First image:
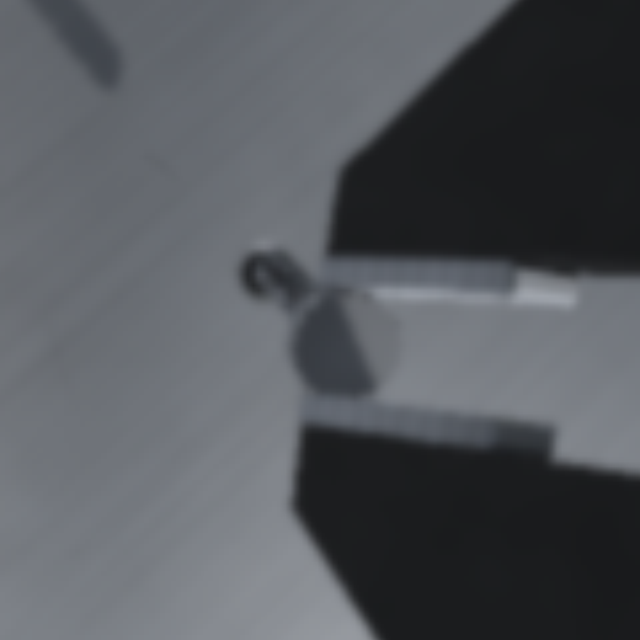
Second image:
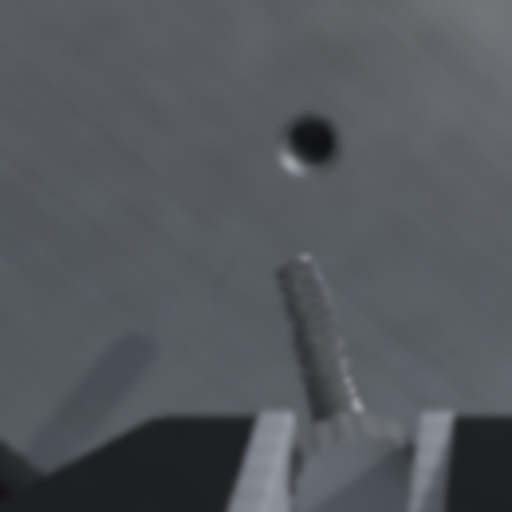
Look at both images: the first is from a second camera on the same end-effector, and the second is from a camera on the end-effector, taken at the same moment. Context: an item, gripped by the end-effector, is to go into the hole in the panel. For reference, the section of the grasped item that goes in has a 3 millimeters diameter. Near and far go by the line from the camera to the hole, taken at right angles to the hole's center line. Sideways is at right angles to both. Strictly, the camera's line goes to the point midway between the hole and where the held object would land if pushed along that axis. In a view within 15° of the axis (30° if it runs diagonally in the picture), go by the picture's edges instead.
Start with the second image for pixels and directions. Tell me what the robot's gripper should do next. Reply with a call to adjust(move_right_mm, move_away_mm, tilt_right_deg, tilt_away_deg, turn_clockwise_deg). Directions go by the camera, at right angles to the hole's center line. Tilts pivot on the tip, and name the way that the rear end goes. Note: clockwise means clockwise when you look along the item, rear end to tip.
adjust(-2.2, -4.8, -17, -7, 0)
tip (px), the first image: (274, 268)
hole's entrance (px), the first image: (265, 272)
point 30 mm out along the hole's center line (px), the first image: (467, 278)
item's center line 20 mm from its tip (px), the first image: (338, 337)
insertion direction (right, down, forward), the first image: [-0.42, -0.03, 0.91]
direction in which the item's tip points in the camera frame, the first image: [-0.18, -0.24, 0.95]
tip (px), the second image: (298, 274)
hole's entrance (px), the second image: (309, 145)
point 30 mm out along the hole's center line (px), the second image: (251, 291)
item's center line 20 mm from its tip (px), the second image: (350, 460)
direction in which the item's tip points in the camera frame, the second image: [-0.24, -0.47, 0.85]
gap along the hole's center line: 12.0 mm
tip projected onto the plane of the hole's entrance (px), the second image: (317, 217)
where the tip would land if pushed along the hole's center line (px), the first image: (203, 266)
